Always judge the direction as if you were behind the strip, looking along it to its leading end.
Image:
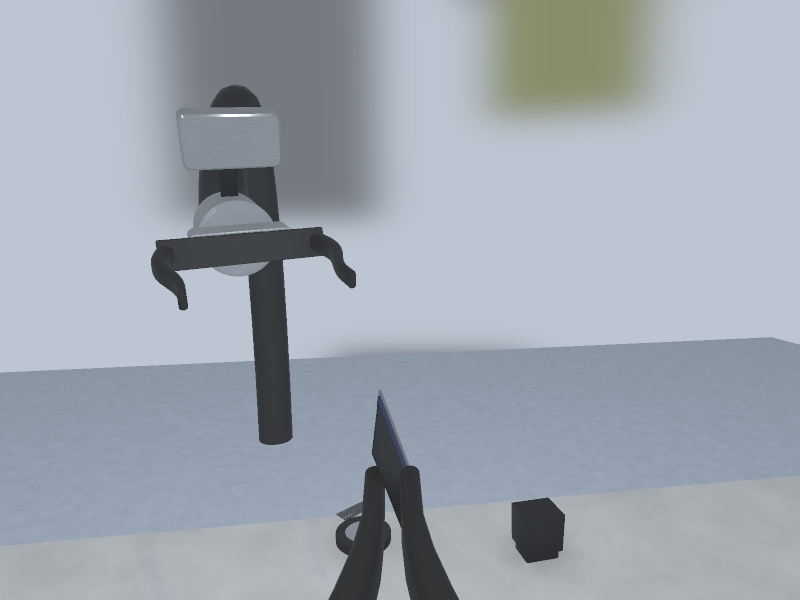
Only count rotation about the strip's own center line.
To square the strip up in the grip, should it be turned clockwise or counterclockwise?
clockwise
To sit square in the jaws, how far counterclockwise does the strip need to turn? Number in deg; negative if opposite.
-18
